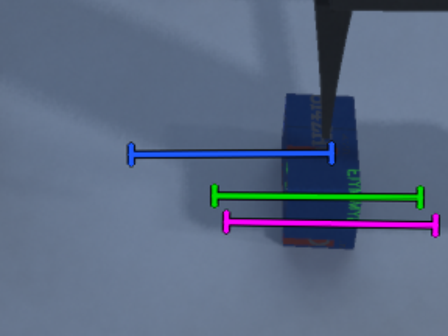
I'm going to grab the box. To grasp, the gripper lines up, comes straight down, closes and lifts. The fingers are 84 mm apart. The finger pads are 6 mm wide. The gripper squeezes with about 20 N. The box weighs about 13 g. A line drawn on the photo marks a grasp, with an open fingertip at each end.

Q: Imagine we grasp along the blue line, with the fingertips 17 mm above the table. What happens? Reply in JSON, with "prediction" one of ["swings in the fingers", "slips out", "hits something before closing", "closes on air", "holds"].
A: {"prediction": "hits something before closing"}
